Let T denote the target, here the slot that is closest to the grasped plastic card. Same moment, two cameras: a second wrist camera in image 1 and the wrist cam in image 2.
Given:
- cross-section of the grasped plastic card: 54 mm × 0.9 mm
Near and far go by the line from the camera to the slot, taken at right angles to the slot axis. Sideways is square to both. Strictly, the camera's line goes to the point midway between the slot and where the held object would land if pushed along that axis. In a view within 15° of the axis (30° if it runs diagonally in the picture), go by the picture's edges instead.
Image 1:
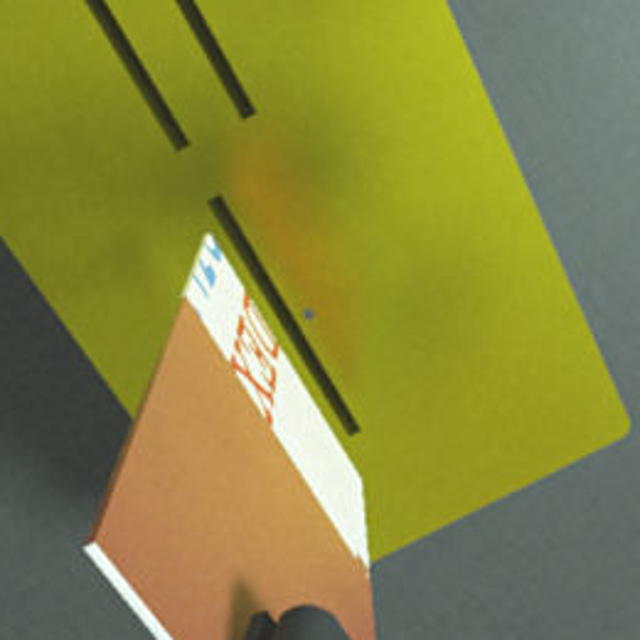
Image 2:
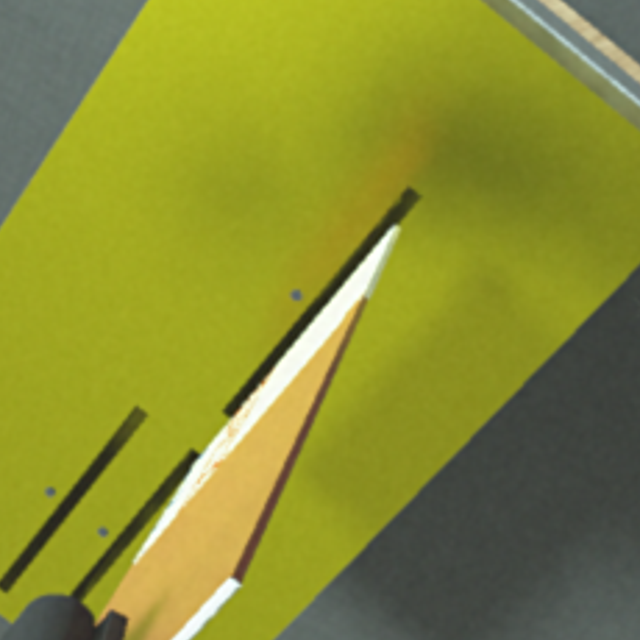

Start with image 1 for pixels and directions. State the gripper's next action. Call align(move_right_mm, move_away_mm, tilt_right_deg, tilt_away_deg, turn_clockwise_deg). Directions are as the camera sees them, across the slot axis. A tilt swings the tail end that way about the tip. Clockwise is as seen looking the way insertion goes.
align(-0.3, -0.4, 0, 0, 0)
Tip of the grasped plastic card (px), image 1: (288,365)
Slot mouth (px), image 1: (288,323)
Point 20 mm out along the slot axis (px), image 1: (286,366)
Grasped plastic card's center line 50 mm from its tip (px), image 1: (277,530)
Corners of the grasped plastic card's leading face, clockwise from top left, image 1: (209,242), (214,240), (357,473), (353,475)
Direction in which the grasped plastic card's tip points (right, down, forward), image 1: [-0.20, -0.35, 0.91]
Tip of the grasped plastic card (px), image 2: (293,351)
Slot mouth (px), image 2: (316,310)
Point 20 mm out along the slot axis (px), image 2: (289,356)
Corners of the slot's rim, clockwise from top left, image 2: (408,185), (422,196), (233,421), (220,411)
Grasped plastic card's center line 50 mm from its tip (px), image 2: (191,531)
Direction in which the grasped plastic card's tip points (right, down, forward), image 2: [0.18, -0.32, 0.93]
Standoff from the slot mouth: 18.7 mm
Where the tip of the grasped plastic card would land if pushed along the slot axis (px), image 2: (317,308)
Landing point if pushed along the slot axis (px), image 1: (290,325)
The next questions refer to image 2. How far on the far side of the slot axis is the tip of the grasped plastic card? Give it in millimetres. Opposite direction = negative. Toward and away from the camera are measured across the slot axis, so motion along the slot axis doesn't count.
-0.5
